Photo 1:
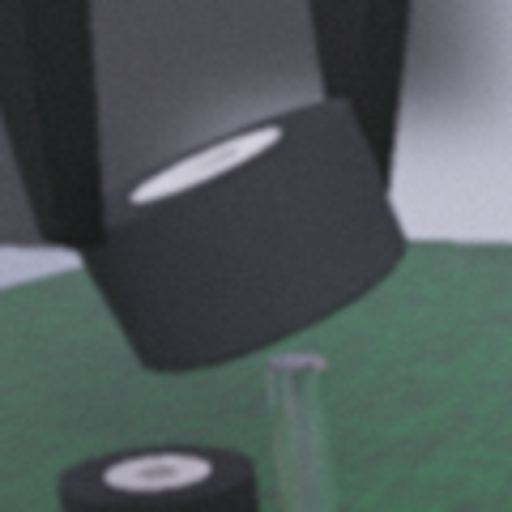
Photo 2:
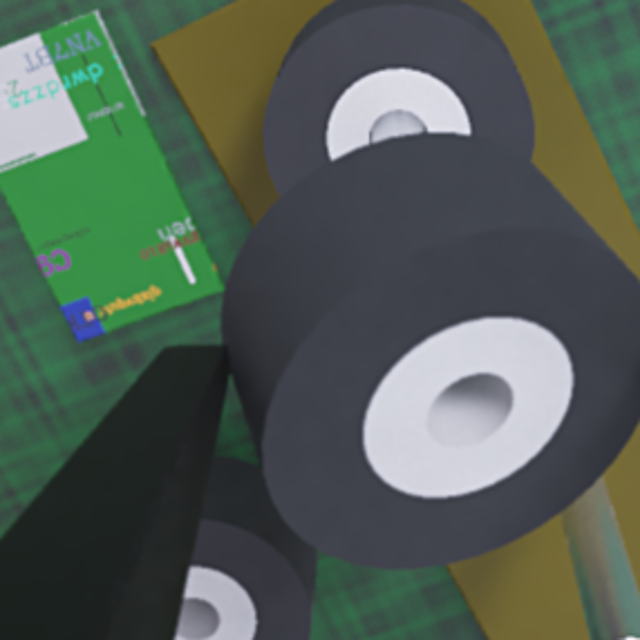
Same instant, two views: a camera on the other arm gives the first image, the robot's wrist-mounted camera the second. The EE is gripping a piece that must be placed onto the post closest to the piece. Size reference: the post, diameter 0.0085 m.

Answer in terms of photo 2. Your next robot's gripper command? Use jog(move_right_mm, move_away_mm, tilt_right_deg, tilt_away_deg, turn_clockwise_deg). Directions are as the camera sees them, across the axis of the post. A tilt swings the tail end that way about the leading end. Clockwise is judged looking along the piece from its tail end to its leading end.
jog(0.2, -3.2, -18, -12, 0)
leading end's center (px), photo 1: (276, 302)
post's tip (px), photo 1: (295, 359)
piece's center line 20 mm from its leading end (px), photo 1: (207, 166)
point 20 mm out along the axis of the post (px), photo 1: (282, 214)
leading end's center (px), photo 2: (401, 292)
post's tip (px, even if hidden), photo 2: (402, 240)
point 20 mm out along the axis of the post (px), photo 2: (404, 315)
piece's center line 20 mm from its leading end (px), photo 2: (469, 408)
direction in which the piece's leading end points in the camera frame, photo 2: [-0.32, -0.44, 0.84]
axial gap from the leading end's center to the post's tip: 7.7 mm
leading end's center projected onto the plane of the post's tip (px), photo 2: (401, 265)
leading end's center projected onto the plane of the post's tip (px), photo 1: (281, 356)
